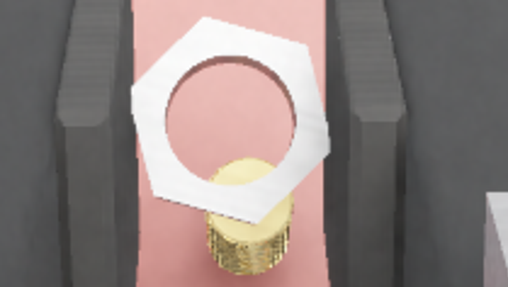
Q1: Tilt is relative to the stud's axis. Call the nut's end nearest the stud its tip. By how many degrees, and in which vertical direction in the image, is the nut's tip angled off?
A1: 8° up

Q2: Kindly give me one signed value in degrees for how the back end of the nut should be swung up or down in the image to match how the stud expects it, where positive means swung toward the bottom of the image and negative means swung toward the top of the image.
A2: -8°

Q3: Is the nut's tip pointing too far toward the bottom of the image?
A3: No

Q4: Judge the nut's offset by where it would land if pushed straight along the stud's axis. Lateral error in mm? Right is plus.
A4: -1.3 mm

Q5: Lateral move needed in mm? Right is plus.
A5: 1.3 mm
